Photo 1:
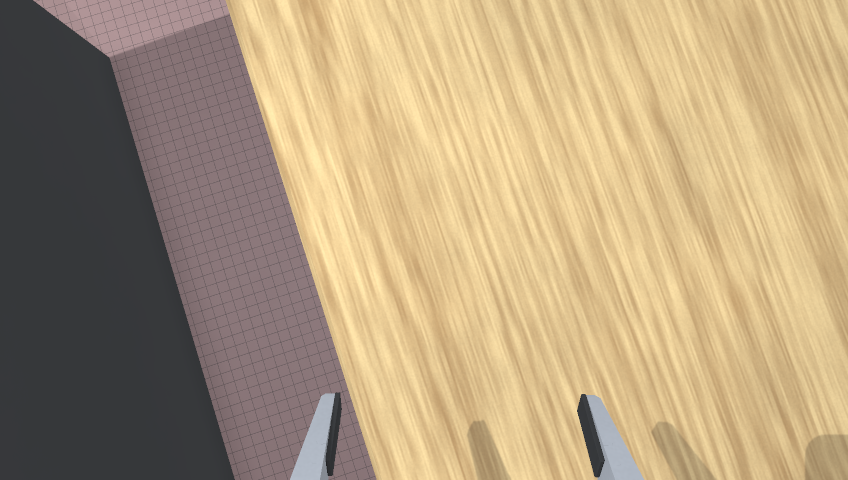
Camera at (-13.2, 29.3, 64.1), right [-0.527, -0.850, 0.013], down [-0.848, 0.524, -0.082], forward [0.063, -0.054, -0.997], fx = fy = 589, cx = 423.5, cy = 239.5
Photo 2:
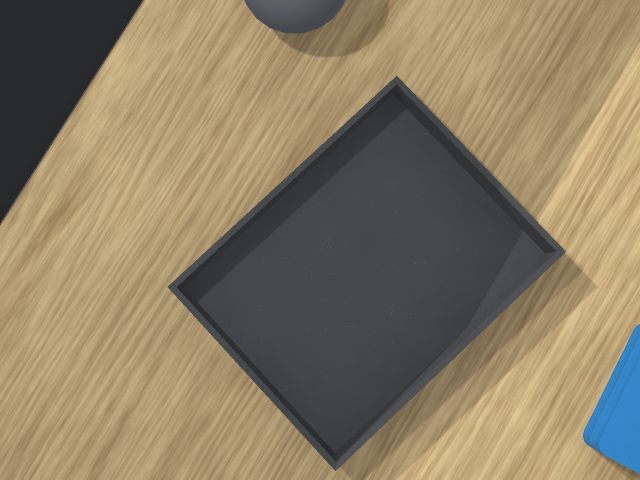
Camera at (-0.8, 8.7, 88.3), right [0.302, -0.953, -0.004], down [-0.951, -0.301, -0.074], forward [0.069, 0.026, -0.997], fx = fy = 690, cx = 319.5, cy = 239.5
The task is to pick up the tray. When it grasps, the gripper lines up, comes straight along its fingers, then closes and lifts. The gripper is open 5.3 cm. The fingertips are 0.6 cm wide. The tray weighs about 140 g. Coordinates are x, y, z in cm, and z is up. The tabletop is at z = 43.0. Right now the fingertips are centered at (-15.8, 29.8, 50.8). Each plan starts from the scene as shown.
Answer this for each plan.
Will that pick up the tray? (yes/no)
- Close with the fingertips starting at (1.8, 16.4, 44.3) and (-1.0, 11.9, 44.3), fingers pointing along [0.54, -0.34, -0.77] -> yes
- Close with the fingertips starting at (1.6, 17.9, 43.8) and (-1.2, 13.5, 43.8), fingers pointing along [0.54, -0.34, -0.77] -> yes
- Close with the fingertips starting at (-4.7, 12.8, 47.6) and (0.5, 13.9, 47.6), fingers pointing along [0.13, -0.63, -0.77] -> no
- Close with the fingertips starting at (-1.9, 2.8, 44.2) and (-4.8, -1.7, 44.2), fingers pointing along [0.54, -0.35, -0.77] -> yes
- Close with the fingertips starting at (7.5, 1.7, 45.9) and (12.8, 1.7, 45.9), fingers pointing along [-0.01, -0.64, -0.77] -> no
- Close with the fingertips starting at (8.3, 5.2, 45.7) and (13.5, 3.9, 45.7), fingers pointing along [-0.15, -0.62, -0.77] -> no
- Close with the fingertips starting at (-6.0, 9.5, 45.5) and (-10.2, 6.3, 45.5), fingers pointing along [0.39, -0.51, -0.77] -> no
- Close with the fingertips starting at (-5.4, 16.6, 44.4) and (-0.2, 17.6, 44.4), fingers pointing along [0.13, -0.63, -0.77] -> no
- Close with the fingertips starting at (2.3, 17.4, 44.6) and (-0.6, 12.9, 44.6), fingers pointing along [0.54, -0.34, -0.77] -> yes
